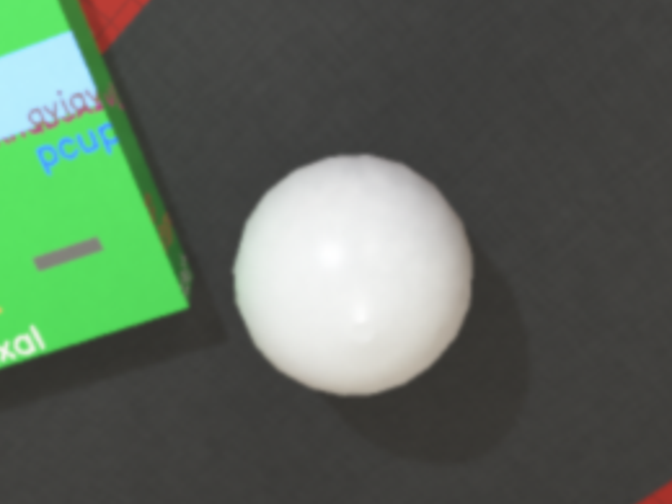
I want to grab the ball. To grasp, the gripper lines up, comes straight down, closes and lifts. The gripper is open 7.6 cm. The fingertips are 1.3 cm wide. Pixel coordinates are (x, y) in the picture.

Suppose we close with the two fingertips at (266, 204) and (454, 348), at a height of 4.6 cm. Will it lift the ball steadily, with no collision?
Yes.
